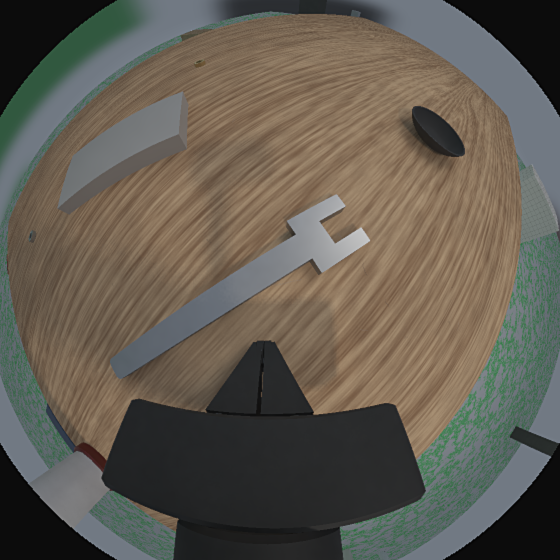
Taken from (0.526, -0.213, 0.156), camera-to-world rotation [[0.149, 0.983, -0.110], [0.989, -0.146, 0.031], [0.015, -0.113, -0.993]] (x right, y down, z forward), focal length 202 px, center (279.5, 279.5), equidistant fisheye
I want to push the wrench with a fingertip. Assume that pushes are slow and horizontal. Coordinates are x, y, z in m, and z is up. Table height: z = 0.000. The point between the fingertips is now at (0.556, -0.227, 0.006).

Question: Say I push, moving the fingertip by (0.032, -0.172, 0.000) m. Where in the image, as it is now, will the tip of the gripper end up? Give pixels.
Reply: (108, 381)

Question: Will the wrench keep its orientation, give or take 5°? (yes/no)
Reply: yes

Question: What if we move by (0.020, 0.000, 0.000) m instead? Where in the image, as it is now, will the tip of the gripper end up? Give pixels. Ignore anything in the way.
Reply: (268, 369)

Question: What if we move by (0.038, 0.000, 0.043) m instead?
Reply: (270, 418)
